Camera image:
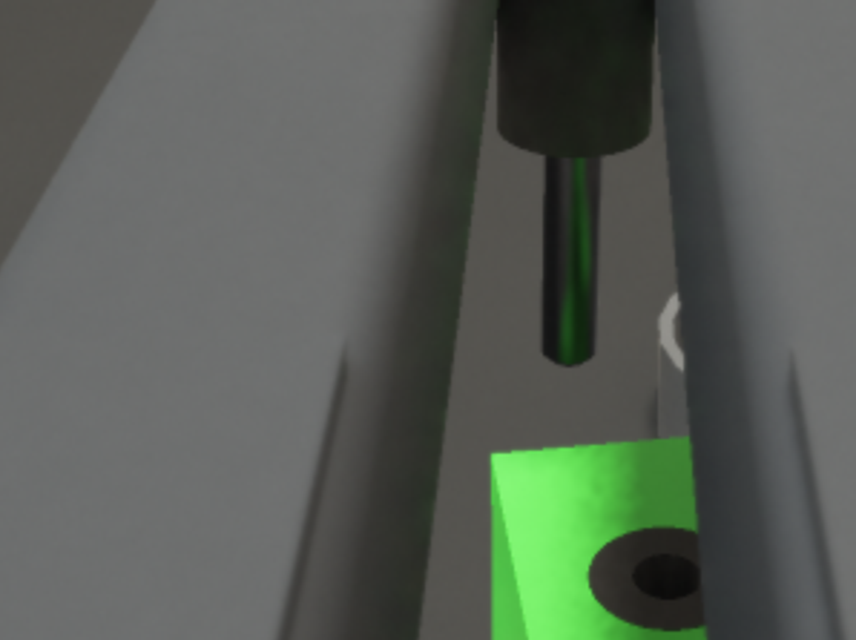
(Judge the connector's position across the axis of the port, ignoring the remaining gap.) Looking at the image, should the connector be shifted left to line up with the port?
No

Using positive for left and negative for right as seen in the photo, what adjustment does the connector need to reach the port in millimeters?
-6.8 mm

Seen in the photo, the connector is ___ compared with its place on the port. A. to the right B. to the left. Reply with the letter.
B

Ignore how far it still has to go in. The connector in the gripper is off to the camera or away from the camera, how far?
Away from the camera, 21.4 mm.

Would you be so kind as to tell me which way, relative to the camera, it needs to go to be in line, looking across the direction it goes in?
Toward the camera
